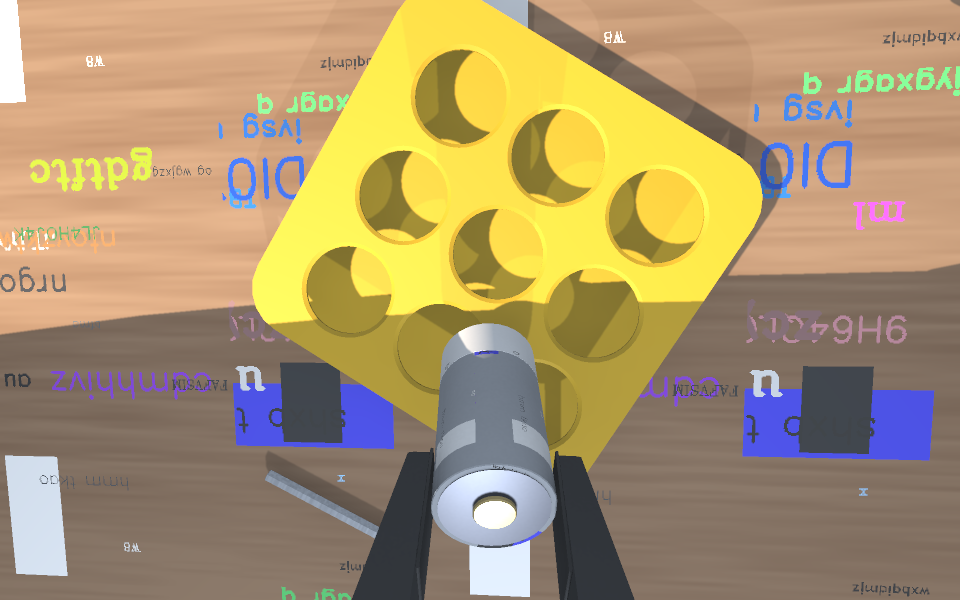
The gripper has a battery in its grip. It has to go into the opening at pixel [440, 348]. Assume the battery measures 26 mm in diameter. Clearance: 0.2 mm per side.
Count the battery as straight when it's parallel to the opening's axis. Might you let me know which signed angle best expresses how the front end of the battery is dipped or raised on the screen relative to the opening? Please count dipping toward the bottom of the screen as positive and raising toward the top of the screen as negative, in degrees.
-25°
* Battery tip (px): [487, 361]
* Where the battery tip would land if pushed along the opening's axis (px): [489, 355]
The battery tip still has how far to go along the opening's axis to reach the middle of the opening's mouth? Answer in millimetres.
Can't tell exactly when looking along the axis: probably 3 to 21 mm. A look from the side would help.
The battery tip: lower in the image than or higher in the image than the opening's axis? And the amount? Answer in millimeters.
Lower, 2.0 mm
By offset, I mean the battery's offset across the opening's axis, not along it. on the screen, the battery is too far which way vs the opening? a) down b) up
a
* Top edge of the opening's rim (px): [439, 304]
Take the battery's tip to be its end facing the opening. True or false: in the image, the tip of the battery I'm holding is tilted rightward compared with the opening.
False
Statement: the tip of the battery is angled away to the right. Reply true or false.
false
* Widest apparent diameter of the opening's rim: 88 px
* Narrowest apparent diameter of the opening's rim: 86 px
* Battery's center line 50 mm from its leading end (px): [494, 509]
